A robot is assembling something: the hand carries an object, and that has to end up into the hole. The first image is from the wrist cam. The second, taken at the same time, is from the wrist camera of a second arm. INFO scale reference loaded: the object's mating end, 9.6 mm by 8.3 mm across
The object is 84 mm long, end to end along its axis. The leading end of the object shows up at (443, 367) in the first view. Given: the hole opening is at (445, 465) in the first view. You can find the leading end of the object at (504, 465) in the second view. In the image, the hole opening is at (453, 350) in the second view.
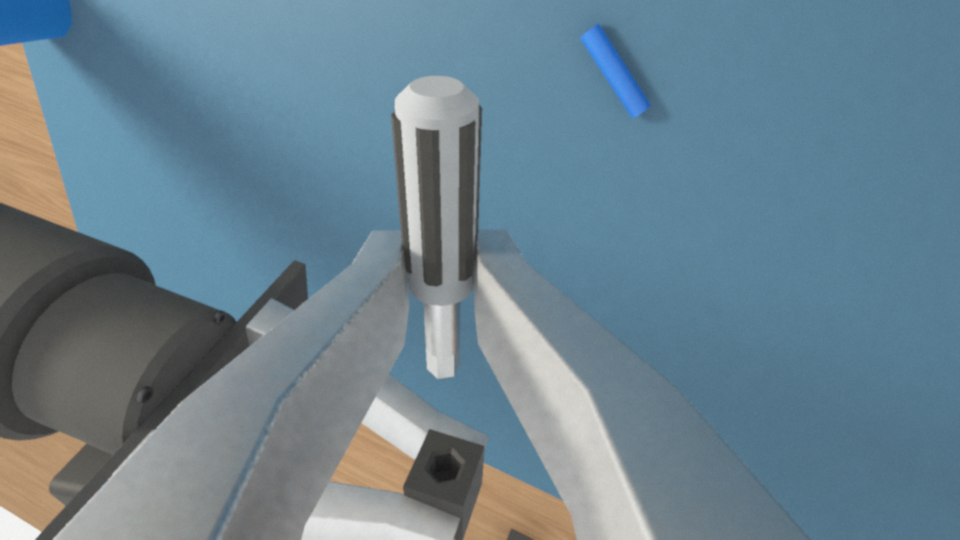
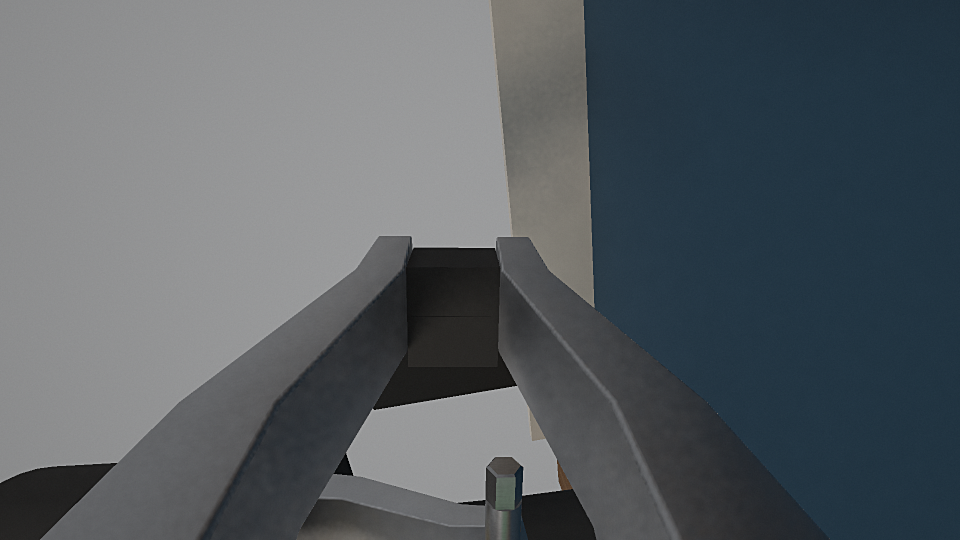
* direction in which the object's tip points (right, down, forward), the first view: [-0.03, 0.76, 0.65]
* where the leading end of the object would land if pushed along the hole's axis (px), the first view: (444, 425)
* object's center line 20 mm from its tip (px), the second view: (502, 530)
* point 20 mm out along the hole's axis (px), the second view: (453, 421)
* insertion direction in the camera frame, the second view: [0.02, -0.96, -0.27]
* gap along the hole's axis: 29.6 mm
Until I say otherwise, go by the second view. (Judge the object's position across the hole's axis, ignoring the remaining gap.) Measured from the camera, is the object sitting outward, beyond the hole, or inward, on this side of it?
Inward
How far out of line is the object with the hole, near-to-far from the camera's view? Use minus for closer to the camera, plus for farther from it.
-4.6 mm
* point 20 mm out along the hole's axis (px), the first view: (444, 428)
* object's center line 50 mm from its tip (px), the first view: (440, 229)
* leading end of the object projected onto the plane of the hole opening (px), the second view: (508, 358)
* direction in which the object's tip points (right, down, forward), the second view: [0.02, -0.96, -0.27]
